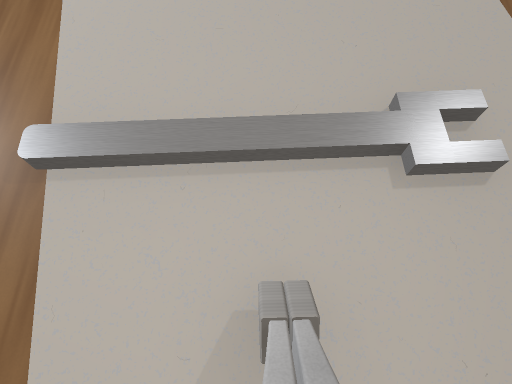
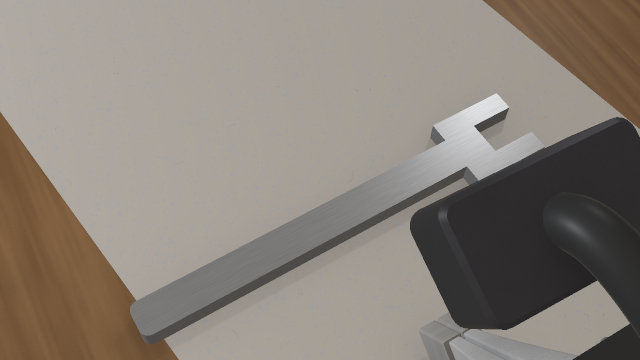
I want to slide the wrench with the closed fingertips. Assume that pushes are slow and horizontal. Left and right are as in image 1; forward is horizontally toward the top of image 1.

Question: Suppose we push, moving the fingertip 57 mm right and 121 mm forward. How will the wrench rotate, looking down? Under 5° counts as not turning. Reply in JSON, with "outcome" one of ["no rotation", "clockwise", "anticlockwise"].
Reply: {"outcome": "anticlockwise"}
